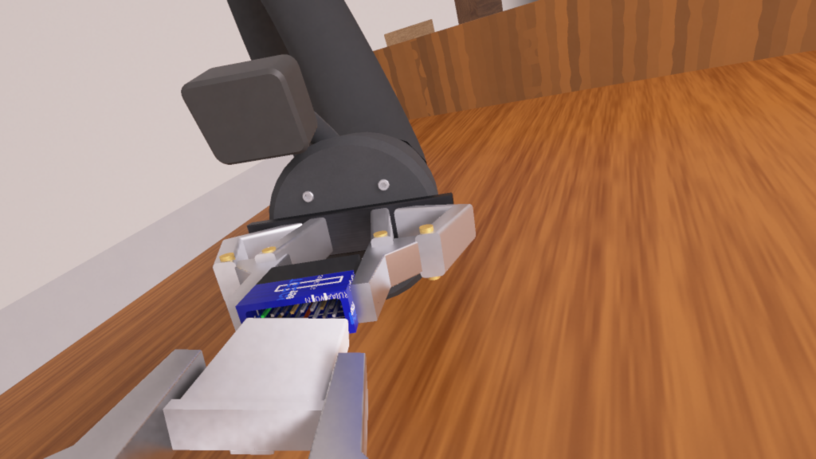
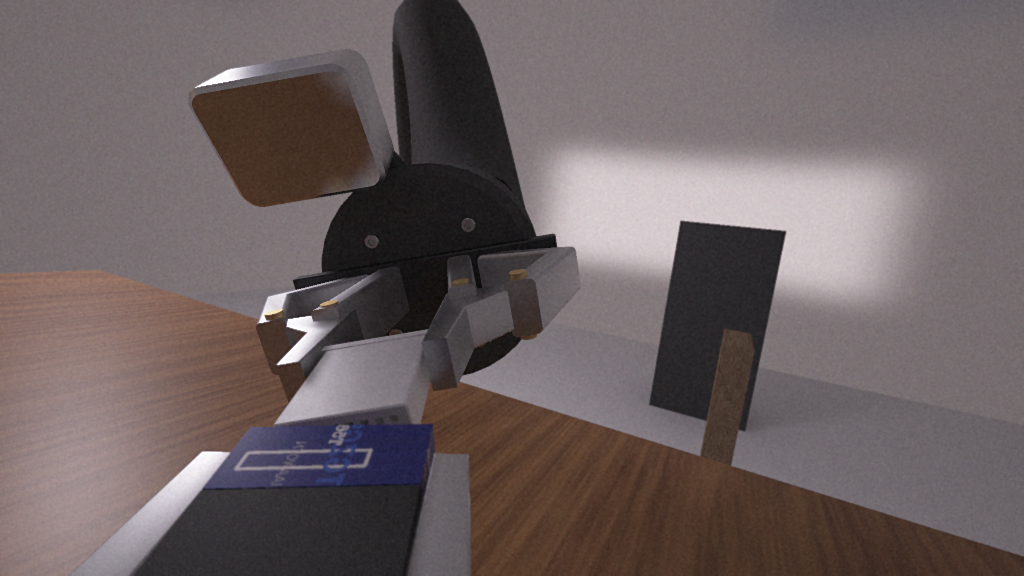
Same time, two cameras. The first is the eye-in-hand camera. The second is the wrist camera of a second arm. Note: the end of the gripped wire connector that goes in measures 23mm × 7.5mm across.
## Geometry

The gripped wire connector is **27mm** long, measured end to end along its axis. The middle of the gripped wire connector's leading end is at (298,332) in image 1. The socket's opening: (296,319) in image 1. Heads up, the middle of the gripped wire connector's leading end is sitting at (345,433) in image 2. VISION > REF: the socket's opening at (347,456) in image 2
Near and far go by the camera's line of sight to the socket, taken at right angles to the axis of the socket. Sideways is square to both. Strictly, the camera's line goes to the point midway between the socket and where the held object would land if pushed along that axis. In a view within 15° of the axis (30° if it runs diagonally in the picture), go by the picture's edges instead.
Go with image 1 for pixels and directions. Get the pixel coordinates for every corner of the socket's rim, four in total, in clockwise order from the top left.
(244,311), (340,297), (347,327), (254,340)

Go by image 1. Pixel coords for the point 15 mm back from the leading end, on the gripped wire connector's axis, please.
(274,378)

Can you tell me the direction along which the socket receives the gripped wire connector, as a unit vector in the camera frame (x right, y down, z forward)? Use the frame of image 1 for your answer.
[0.00, -0.29, 0.96]

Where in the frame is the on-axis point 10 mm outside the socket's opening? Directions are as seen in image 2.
(365,415)

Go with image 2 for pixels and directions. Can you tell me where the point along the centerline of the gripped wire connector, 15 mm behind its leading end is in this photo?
(369,382)

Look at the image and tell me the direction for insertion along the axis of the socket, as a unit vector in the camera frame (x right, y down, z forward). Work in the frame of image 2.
[0.03, 0.36, -0.93]

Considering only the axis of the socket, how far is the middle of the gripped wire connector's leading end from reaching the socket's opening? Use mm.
5.6 mm

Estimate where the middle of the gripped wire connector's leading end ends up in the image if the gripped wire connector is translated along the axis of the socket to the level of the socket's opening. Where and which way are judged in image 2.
(333,457)

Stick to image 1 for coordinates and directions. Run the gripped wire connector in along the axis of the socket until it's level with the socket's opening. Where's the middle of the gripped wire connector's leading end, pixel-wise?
(305,318)

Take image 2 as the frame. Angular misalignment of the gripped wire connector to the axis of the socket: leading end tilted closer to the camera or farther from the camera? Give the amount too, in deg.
0 deg

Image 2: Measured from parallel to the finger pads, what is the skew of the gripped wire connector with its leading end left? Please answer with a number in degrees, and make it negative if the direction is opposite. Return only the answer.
-1

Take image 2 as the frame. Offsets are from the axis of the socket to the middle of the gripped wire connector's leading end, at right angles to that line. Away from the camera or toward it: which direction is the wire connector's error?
Away from the camera.

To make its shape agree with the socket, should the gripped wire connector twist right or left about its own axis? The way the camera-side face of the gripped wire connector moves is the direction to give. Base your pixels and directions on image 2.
Right

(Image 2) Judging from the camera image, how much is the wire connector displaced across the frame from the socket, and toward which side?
1.9 mm toward the left
